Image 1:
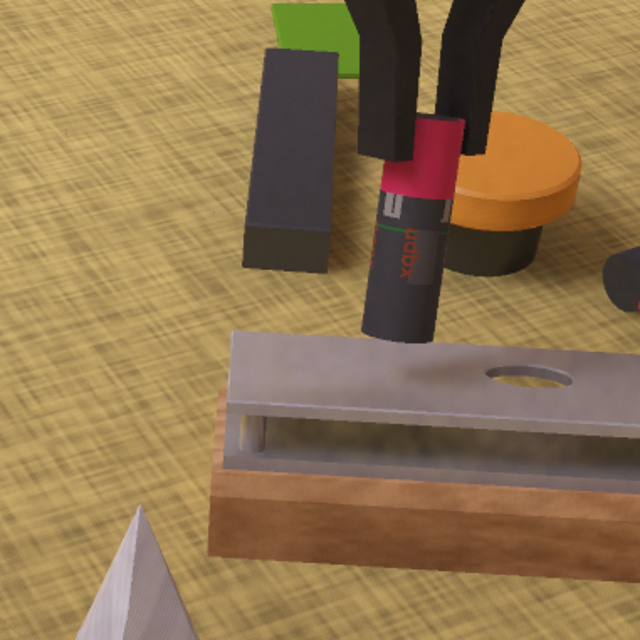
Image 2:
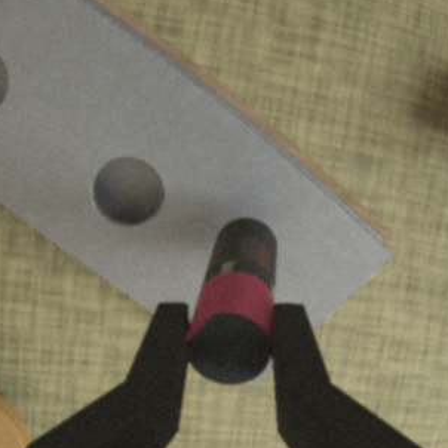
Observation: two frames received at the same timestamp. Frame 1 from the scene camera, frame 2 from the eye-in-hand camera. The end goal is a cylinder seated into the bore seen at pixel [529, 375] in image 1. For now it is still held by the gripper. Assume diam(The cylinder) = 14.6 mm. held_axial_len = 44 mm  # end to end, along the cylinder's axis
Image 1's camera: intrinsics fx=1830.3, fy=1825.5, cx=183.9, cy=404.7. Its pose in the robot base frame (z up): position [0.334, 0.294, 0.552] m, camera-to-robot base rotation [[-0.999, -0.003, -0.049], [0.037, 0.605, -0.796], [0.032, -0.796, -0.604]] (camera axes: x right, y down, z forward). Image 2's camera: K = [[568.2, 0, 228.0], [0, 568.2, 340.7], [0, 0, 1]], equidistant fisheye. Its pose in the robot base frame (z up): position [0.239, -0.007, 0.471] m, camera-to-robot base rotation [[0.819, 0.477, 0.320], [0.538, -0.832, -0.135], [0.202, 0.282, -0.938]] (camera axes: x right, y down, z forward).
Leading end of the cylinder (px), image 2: x=246, y=246
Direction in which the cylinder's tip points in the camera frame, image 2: [0.10, -0.54, 0.84]
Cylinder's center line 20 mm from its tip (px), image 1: x=410, y=236
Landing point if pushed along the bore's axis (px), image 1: x=393, y=381
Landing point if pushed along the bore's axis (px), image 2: x=246, y=231
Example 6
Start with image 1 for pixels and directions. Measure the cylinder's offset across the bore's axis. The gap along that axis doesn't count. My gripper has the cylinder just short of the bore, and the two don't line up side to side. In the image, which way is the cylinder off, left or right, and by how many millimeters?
Left, 27.3 mm
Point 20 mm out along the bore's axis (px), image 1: x=539, y=281
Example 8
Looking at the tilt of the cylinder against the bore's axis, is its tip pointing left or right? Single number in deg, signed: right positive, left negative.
-2.8
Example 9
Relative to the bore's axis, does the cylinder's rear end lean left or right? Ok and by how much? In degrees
2.8 degrees right
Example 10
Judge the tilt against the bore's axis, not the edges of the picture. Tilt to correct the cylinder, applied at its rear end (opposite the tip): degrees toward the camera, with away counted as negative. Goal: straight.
3.2°
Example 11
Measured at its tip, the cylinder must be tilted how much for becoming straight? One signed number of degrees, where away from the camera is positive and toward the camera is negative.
+3.2°
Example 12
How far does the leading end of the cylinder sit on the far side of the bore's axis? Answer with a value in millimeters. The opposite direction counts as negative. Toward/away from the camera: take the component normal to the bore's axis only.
-14.7
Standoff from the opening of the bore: 9.8 mm
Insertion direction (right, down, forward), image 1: [-0.05, 0.96, 0.29]
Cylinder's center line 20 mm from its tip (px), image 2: x=239, y=285
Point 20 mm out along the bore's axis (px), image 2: x=109, y=221
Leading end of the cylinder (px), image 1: x=397, y=335
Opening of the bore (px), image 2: x=126, y=193
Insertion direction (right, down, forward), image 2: [0.02, -0.54, 0.84]
